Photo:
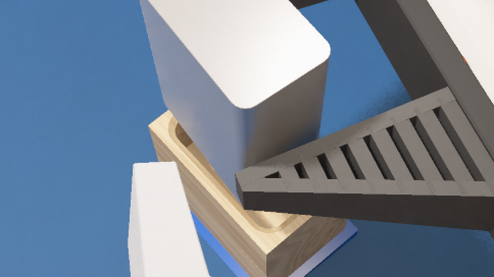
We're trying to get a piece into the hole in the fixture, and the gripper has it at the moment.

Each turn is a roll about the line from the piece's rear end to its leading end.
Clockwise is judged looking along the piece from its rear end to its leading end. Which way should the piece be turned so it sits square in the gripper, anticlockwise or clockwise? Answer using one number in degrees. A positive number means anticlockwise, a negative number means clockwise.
-14
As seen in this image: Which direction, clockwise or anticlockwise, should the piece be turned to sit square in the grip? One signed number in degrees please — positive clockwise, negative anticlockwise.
14
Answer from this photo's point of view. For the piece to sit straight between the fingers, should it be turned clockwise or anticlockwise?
Clockwise
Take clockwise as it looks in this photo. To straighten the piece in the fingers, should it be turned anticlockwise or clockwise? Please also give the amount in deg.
14 degrees clockwise
